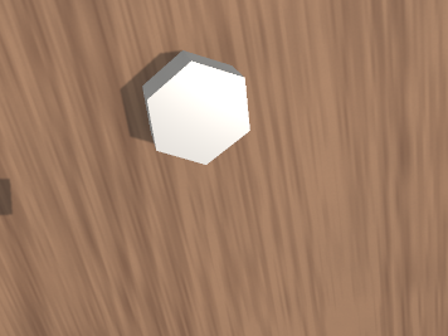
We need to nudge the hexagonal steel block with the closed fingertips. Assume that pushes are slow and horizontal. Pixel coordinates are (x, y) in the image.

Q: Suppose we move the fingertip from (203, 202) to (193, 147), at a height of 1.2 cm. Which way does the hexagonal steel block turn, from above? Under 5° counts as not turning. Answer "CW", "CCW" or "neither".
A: neither
